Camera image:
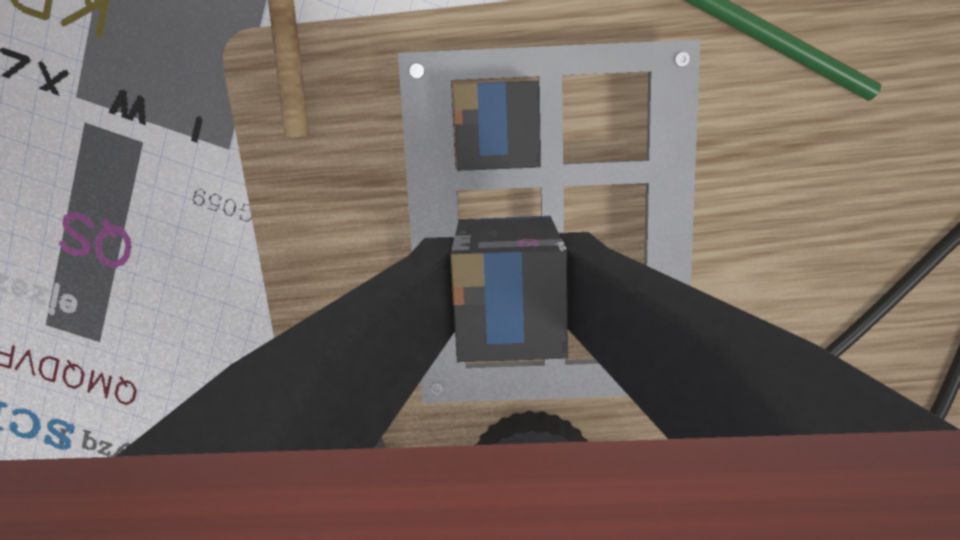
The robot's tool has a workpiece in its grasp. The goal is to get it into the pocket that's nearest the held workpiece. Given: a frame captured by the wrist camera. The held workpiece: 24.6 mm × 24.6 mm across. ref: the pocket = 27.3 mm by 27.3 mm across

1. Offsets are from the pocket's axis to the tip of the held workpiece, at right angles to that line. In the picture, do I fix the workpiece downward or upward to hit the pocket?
Fix it upward in the picture.
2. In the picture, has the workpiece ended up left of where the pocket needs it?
No
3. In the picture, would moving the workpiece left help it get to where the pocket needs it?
Yes
